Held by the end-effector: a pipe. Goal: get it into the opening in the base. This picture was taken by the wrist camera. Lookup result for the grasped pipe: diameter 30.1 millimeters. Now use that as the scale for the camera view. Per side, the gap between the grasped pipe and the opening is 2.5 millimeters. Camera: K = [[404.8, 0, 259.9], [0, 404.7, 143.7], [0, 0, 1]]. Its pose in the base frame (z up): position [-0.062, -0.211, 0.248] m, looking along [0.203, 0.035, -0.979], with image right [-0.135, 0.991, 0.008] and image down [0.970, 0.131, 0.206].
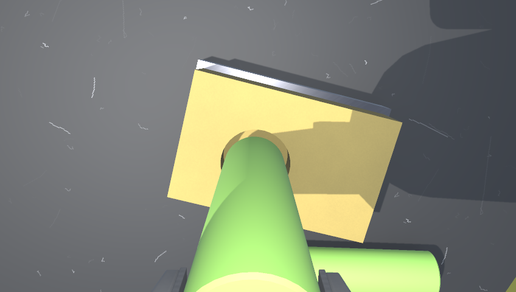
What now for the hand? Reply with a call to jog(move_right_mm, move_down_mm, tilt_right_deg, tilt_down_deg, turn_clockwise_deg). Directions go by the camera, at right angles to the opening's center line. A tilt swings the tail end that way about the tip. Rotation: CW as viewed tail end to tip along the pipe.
jog(0.5, -0.7, 0, 0, 0)
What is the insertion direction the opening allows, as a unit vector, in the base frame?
[0.00, 0.00, -1.00]
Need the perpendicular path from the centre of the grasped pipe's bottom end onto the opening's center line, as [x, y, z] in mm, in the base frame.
[-0.7, 0.4, 0.0]
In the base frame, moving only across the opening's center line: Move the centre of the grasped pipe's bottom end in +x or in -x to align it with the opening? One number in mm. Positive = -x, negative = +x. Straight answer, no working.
+1
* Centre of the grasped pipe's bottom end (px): (254, 166)
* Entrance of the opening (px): (255, 163)
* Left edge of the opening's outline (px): (220, 164)
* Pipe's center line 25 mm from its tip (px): (254, 180)
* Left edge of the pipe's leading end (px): (224, 166)
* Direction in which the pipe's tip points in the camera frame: [-0.01, -0.21, 0.98]
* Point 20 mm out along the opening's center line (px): (255, 175)
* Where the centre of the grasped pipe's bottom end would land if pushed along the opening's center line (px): (254, 165)
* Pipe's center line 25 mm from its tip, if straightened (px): (253, 180)
